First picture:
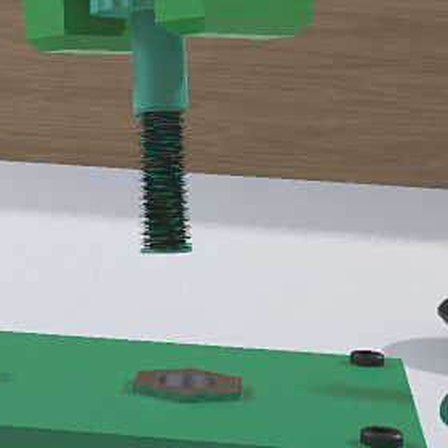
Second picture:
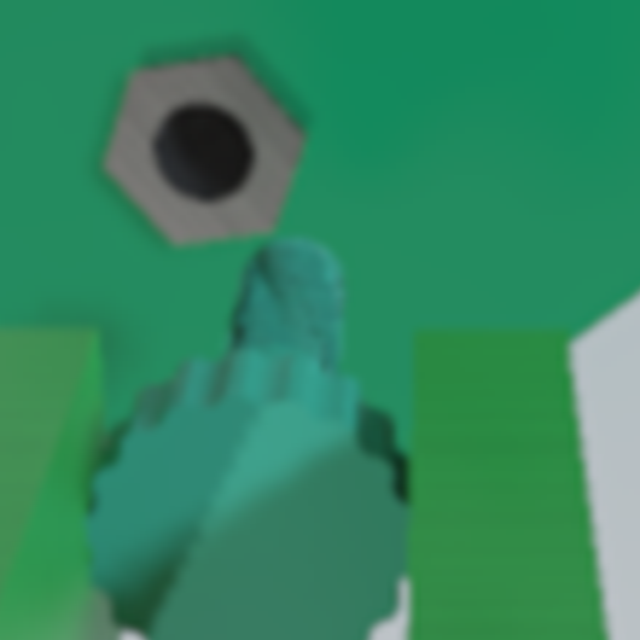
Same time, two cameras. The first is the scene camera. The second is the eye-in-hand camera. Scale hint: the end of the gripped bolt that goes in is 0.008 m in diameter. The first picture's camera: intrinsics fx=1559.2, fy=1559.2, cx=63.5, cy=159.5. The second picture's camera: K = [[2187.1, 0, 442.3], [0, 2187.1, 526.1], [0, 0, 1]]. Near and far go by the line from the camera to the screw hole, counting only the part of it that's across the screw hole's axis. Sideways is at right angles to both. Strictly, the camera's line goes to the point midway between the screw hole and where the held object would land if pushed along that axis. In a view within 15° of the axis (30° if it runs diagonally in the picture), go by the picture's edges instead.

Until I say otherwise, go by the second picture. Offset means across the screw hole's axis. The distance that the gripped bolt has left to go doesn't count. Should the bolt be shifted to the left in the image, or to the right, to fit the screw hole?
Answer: It should be shifted to the left.

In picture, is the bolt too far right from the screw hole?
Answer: Yes

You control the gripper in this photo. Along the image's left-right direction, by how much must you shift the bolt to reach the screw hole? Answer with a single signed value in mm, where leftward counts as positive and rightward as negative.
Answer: +11.0 mm

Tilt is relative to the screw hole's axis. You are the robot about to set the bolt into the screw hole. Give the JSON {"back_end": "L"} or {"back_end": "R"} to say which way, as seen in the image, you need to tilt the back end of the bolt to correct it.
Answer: {"back_end": "L"}

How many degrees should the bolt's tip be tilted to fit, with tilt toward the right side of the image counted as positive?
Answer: 6°

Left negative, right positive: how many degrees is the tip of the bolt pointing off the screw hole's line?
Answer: -6°
